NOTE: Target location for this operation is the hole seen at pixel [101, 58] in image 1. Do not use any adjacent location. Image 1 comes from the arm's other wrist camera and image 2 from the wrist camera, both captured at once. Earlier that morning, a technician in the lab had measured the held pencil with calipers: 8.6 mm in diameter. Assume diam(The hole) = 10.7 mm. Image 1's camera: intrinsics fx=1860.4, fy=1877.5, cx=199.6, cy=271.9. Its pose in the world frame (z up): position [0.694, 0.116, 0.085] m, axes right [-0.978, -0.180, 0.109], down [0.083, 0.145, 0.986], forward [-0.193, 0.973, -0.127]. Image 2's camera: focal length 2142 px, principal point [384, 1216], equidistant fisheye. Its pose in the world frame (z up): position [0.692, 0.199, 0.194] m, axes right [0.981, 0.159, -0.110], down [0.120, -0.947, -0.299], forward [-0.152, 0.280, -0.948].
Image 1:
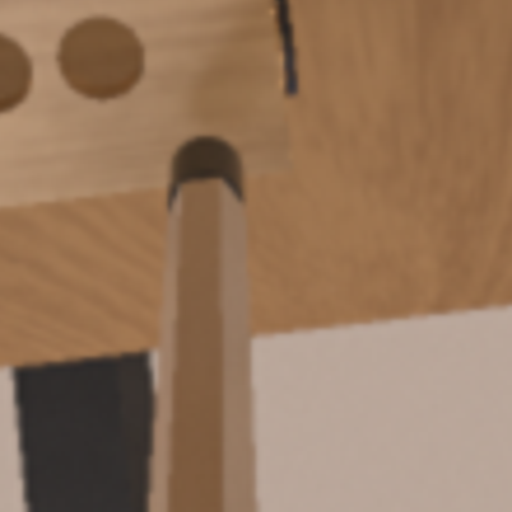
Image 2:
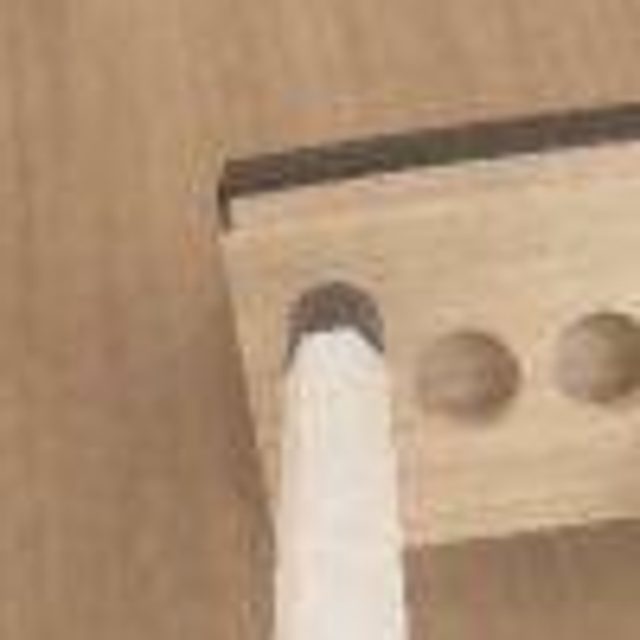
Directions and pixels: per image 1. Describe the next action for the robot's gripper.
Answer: Swing the held pencil's rear end 5° away from the camera, pivoting on its leading end. Shift the held pencil 13 mm left and 8 mm toward the camera. Then slide it straight in.
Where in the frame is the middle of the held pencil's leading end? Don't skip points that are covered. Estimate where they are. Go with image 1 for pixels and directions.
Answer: [206, 168]
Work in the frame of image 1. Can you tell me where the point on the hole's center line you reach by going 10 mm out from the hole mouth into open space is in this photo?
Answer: [96, 92]
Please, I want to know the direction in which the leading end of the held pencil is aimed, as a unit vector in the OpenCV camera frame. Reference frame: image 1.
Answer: [0.01, -0.39, 0.92]
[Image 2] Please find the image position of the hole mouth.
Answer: [468, 381]
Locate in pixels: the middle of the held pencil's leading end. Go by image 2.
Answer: [335, 323]
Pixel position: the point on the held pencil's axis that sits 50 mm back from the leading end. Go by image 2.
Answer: [338, 537]
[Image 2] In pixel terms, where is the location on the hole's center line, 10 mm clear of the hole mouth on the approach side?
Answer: [474, 406]
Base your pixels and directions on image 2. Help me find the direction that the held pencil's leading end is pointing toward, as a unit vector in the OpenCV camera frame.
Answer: [-0.02, -0.67, 0.75]
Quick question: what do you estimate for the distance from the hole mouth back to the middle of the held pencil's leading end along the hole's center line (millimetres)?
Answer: 12 mm
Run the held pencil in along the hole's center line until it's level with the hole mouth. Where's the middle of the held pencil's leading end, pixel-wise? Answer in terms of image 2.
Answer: [334, 297]
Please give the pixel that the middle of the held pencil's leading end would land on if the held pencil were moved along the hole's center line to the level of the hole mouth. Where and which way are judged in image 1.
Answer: [207, 126]
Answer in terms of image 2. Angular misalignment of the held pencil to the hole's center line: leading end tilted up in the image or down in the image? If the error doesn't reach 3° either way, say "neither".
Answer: up
